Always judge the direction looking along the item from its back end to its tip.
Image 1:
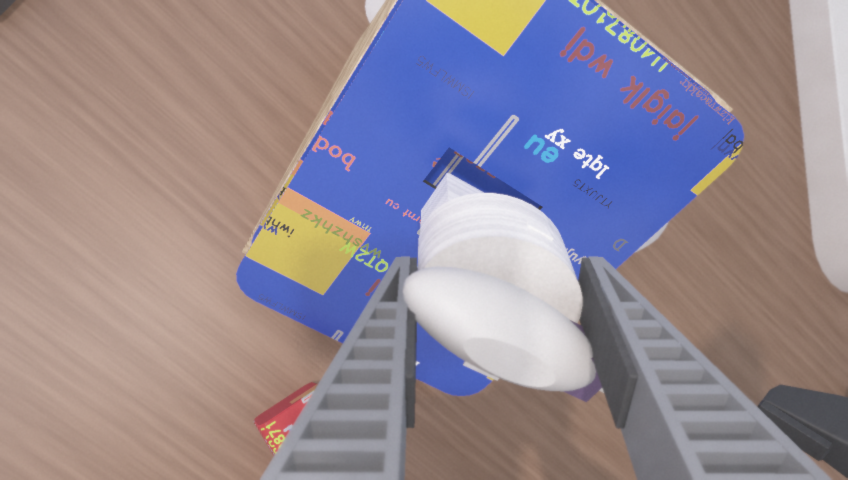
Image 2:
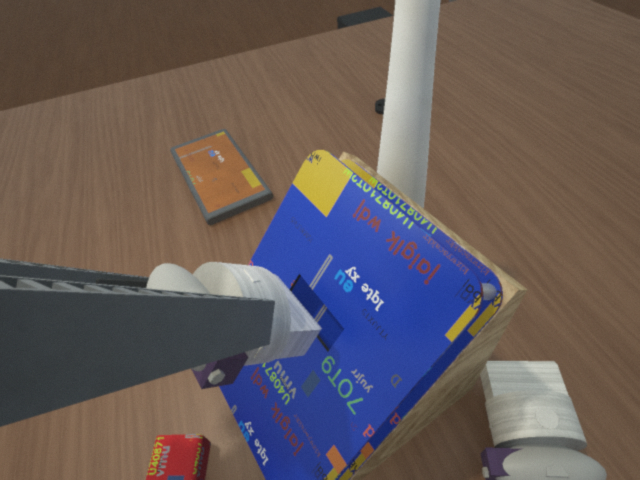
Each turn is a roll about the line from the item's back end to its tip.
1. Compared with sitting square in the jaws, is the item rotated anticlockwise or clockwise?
Clockwise
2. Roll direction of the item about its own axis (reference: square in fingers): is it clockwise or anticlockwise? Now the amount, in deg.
31 degrees clockwise
